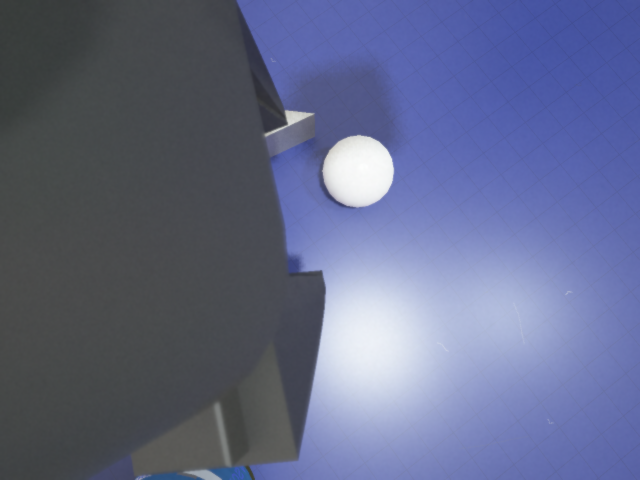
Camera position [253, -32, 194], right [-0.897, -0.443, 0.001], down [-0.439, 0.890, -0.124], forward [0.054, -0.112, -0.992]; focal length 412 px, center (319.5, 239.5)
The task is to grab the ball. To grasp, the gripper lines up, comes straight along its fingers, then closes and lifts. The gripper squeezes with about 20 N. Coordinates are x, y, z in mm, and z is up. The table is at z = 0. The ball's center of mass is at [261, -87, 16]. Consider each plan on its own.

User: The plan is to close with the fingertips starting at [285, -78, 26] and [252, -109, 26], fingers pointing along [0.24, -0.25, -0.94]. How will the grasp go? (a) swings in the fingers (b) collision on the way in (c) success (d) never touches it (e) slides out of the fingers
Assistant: e

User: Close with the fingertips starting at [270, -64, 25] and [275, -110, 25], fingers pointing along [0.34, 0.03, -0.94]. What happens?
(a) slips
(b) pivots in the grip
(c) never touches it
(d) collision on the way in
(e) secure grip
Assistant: a
